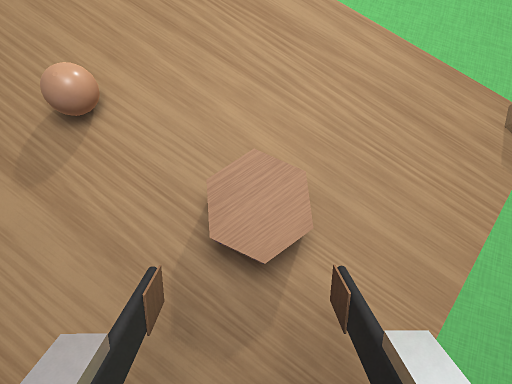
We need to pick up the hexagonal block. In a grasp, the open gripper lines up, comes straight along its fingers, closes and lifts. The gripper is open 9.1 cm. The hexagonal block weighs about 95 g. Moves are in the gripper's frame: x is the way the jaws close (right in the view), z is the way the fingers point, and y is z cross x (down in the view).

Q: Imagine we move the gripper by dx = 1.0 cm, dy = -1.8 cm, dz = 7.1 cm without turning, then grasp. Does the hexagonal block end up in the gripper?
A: Yes.

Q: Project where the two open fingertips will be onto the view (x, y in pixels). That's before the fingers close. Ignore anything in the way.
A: (200, 207) and (321, 207)

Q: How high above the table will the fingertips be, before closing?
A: 1.8 cm

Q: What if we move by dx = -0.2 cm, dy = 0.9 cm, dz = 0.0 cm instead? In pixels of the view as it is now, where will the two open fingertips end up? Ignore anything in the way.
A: (160, 297) and (325, 296)
